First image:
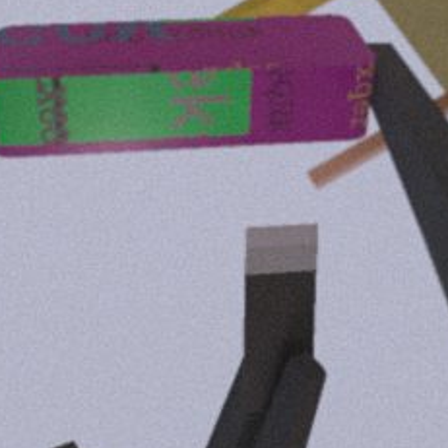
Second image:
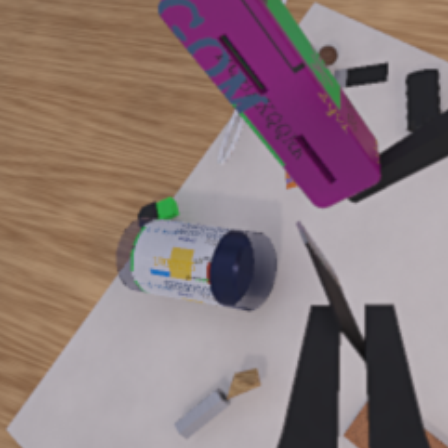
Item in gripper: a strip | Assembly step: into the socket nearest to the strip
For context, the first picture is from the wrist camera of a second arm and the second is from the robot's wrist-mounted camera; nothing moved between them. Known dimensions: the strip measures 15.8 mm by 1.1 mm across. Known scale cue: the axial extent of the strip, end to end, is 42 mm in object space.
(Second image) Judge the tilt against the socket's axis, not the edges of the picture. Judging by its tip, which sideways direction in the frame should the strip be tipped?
Right
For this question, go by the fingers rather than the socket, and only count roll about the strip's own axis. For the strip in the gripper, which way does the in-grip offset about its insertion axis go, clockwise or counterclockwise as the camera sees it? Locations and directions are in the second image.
counterclockwise
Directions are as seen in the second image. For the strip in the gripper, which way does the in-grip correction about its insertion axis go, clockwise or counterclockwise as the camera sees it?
clockwise
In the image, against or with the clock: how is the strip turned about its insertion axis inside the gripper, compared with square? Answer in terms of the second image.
against the clock
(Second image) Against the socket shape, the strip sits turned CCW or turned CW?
CW
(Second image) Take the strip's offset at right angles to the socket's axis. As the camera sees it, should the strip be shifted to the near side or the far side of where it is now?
the near side
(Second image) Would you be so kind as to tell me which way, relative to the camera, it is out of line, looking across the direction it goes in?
Away from the camera
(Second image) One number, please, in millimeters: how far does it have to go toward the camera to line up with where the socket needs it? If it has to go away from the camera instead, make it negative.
+4 mm
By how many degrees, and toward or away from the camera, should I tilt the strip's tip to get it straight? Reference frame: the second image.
12 degrees, toward the camera.
